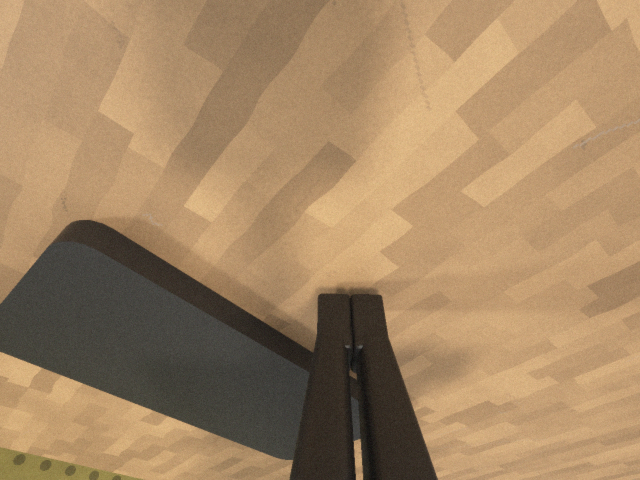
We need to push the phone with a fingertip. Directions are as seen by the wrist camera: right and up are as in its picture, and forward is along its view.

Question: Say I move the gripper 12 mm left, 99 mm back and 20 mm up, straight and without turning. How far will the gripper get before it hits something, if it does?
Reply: All the way

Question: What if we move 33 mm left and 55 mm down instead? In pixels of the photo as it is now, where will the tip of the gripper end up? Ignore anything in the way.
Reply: (252, 469)

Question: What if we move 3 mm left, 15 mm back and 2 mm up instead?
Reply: (342, 309)
